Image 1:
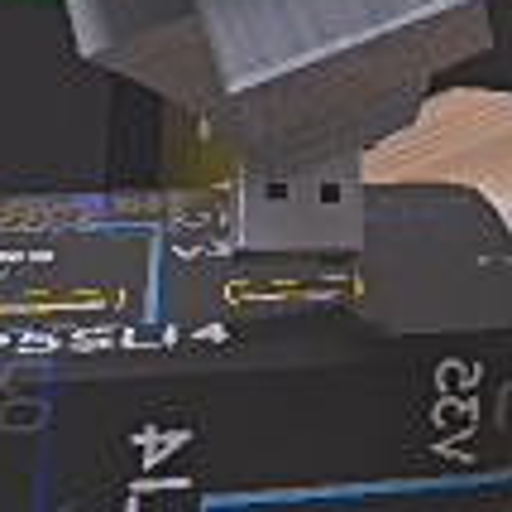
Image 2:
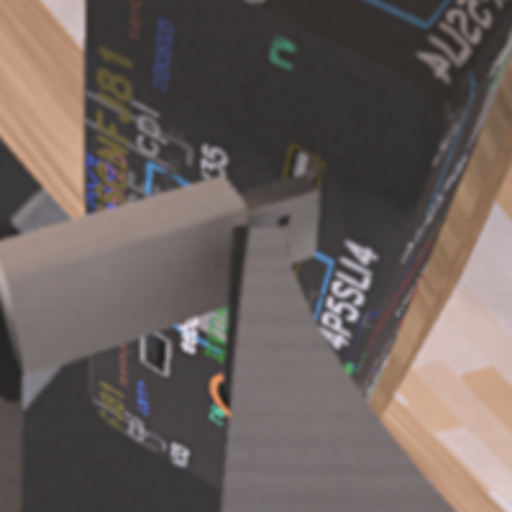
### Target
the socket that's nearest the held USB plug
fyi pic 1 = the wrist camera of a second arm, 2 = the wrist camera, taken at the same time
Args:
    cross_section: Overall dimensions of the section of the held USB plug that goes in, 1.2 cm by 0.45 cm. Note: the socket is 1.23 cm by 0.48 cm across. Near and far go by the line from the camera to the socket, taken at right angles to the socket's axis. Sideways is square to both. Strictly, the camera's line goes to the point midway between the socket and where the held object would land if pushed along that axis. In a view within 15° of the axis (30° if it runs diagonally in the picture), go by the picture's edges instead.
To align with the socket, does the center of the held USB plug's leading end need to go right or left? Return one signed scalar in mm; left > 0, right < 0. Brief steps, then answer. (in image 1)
Tip at (294, 257), socket at (293, 289)
Gap along the axis ≈ 4.3 mm
Pushed straight in, it lands at (291, 302)
Its miss has a component of 0.7 px left
Scale that way ≈ 10.52 px/mm
Offset = 0.7 / 10.52 = 0.1 mm
=> -0.1

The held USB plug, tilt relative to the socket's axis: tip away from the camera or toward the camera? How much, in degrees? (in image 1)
toward, 32°

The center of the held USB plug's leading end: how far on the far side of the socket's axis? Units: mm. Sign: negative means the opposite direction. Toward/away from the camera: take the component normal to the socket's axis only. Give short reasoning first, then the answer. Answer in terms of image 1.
Image 1: tip at (294, 257), socket at (293, 289)
Image 2: tip at (310, 215), socket at (300, 182)
Let g be the gap along the axis, d the offset away from image 1's camera, and s the offset to the right in image 1
s ≈ -0.1 mm
In image 1 it looks 2.9 mm out along the axis: 0.96 g + 0.3 d = 2.9
In image 2 it looks 3.9 mm across the axis (right is positive): -0.97 d - 0.23 s = 3.9
Solving: g = 4.3 mm, d = -4.0 mm
=> -4.0

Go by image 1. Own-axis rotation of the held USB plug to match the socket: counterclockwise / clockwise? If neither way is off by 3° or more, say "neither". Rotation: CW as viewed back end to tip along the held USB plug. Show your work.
Across its tip, its midline runs from (232, 256) to (354, 259)
Matched to the socket, that would run from (230, 260) to (357, 255)
So it's rolled about 12° counterclockwise
=> clockwise

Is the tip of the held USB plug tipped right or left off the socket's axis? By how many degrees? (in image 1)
right, 2°
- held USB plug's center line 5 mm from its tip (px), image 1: (296, 206)
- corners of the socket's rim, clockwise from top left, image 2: (292, 145), (322, 161), (308, 217), (280, 202)
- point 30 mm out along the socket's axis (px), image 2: (188, 325)
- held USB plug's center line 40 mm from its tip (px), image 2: (40, 301)
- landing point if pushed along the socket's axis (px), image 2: (324, 196)
